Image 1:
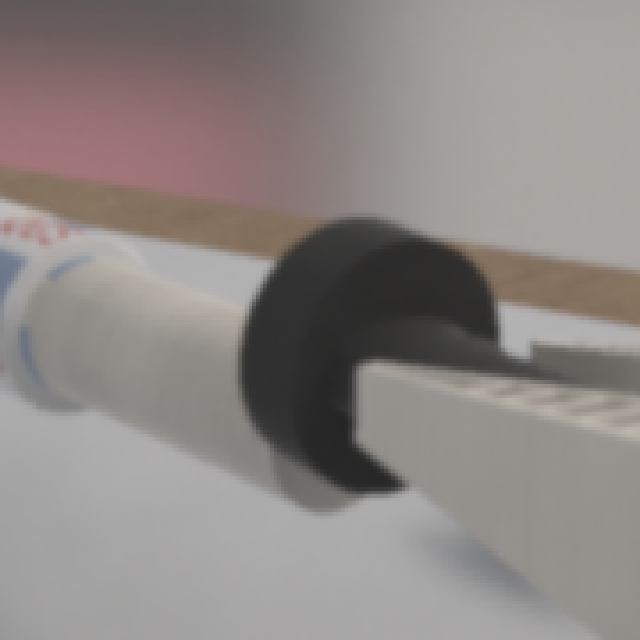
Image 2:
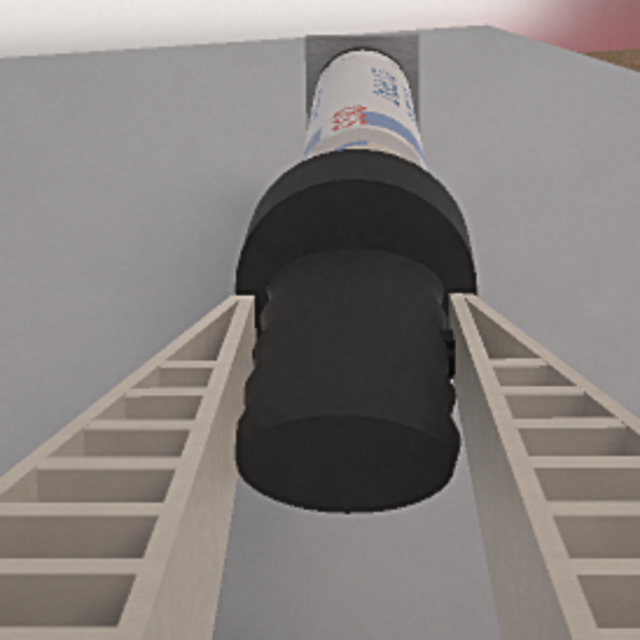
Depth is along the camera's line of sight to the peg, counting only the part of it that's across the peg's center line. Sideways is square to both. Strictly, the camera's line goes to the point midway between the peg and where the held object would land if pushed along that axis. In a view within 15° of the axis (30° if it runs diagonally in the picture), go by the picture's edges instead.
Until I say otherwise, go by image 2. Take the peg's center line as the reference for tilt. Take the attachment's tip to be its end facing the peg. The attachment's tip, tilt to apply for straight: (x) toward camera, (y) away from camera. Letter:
y
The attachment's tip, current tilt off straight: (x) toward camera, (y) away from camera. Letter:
x
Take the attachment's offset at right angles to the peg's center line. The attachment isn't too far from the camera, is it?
No, it isn't.
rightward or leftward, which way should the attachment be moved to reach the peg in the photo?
rightward
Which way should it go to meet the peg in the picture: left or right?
Right
